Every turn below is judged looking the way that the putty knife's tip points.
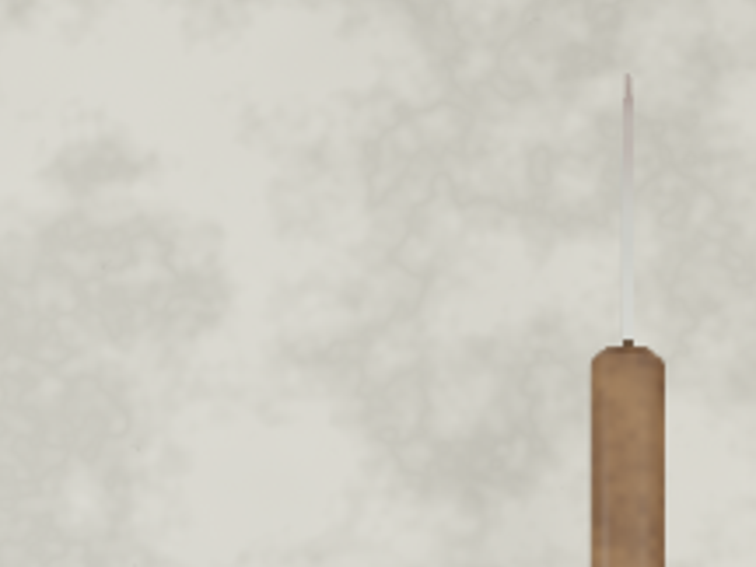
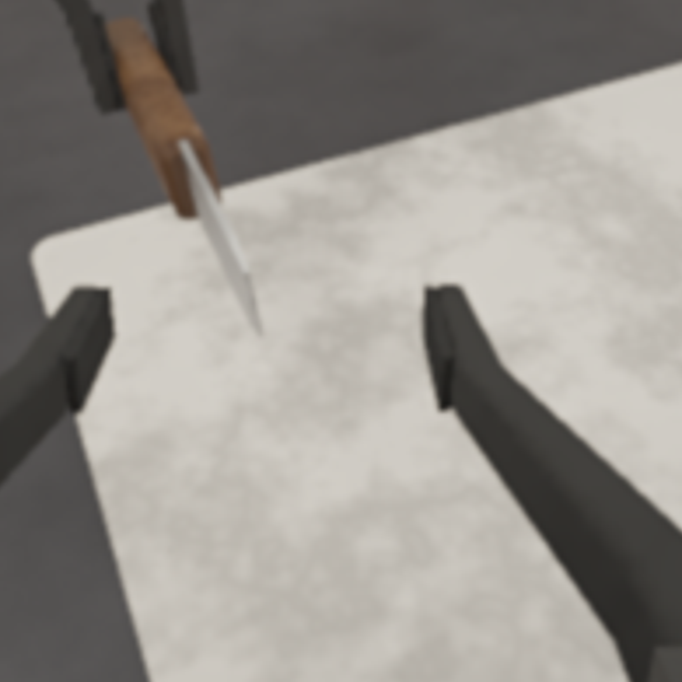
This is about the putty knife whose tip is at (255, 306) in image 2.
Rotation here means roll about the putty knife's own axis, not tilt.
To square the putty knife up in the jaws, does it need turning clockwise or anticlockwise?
Anticlockwise
